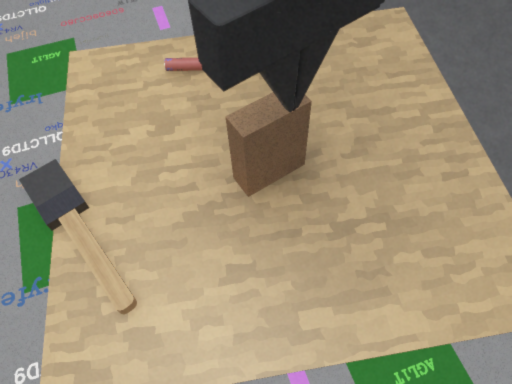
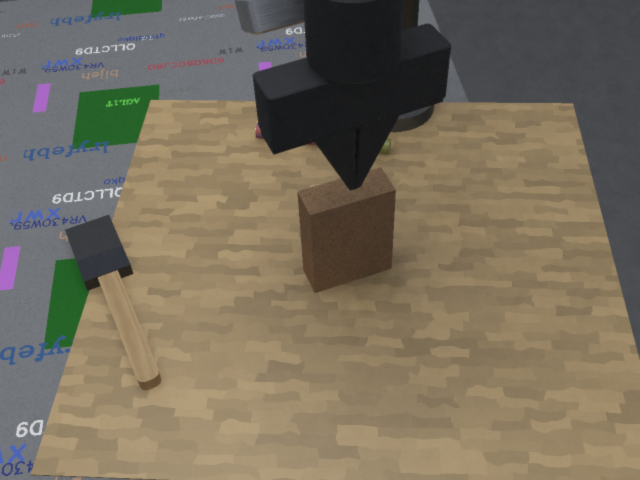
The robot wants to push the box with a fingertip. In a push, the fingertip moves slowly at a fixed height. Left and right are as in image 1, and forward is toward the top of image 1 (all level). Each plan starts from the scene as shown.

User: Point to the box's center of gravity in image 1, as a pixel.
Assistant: (269, 142)

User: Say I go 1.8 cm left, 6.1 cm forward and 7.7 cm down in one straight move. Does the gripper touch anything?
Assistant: Yes

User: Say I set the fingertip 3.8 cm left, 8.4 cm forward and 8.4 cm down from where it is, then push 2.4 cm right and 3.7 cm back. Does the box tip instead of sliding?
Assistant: Yes
